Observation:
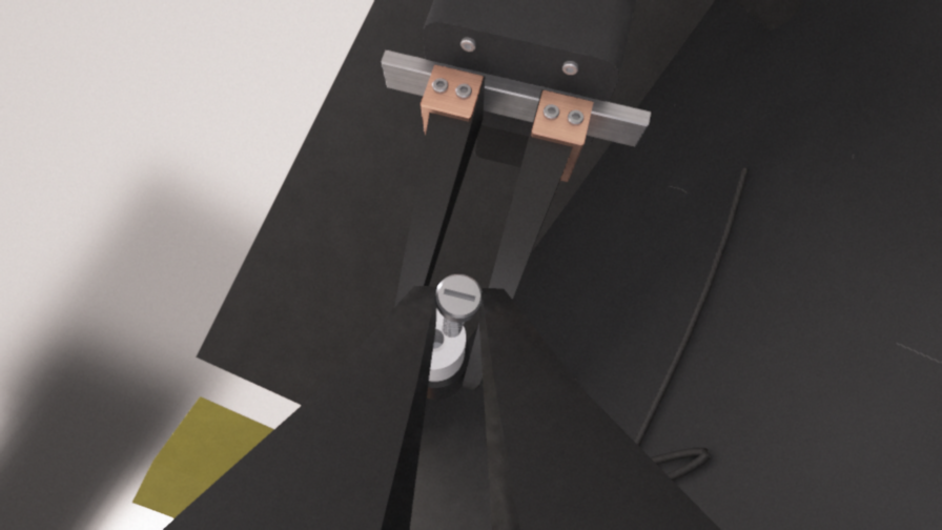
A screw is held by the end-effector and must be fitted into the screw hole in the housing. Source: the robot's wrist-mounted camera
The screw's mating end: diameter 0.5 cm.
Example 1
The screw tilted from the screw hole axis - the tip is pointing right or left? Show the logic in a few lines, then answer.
Tip at (451, 328)
20 mm back along its center line: (457, 302)
If it were straight, that would be at (452, 301)
The difference has a component of 5.7 px right
At about 4.73 px/mm, that's 5.7 / 4.73 = 1.2 mm
Its rear end leans asin(1.2 / 20) = 3° that way, so its tip points left
=> Left
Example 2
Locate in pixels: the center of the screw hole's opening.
(433, 337)
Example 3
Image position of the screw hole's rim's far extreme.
(433, 327)
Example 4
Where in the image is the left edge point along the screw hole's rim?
(423, 338)
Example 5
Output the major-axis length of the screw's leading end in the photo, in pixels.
19 px
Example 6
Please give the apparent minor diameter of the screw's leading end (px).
19 px
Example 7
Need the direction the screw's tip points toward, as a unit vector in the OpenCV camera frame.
[-0.10, 0.38, 0.92]
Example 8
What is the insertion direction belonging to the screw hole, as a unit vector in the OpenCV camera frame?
[-0.03, 0.39, 0.92]
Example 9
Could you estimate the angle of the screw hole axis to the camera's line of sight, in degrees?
15°
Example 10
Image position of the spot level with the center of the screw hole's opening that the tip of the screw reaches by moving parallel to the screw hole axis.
(451, 335)
